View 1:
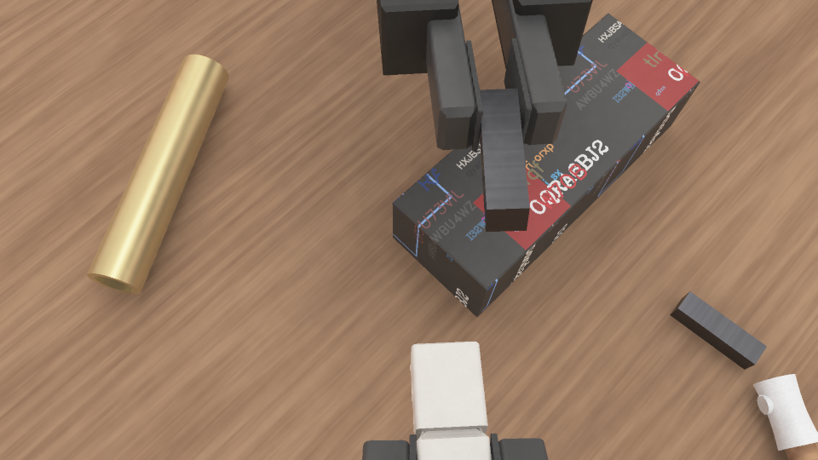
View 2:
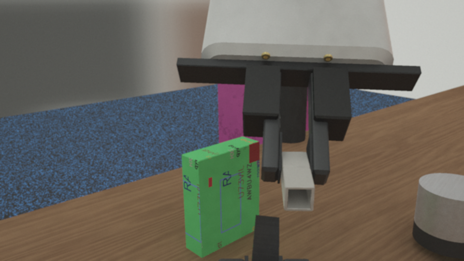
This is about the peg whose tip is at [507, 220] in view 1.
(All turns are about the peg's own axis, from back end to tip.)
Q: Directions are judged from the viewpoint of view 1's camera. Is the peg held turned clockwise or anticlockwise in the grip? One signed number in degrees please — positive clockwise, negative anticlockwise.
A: -4
